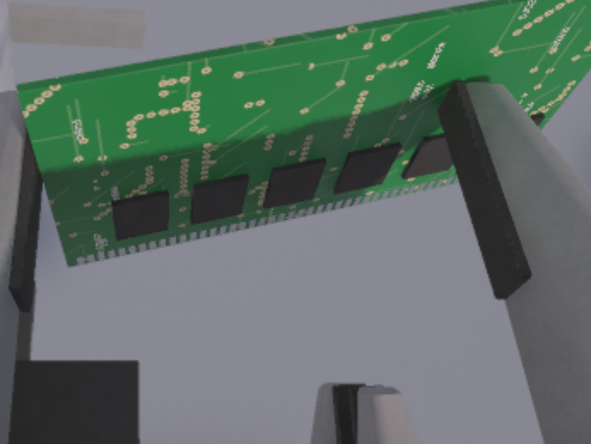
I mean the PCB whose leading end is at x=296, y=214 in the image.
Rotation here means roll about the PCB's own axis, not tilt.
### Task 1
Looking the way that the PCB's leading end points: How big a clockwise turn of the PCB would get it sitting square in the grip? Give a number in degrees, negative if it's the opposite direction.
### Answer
11
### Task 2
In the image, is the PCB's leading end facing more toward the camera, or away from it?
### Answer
Away
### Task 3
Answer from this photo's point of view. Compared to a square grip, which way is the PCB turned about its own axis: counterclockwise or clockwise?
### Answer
Counterclockwise
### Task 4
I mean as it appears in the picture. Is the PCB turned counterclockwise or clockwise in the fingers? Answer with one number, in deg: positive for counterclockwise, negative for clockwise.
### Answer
11
